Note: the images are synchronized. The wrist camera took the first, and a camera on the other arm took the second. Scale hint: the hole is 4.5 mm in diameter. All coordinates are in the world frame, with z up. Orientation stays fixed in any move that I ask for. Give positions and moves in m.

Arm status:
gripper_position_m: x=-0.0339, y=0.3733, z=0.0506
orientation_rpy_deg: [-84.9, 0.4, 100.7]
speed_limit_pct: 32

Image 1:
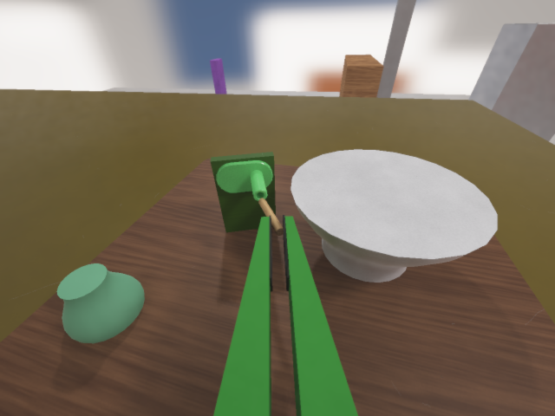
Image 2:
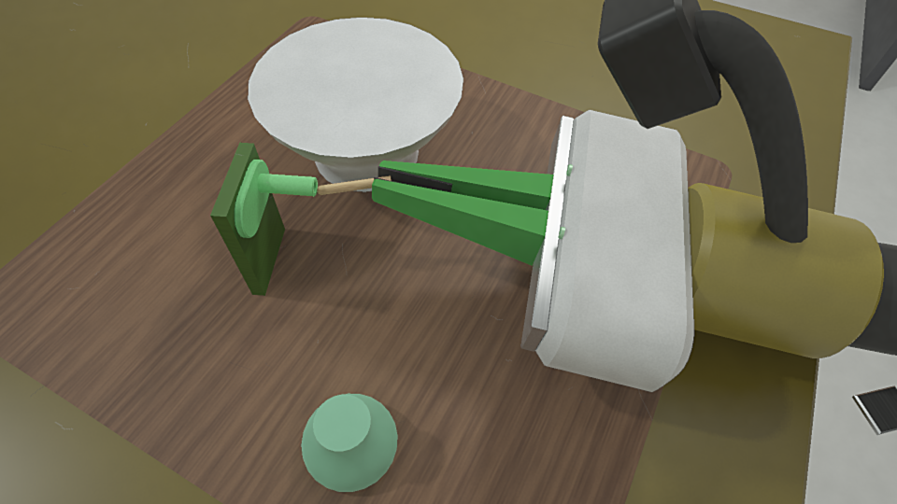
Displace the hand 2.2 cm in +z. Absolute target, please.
x=-0.0339, y=0.3733, z=0.0726
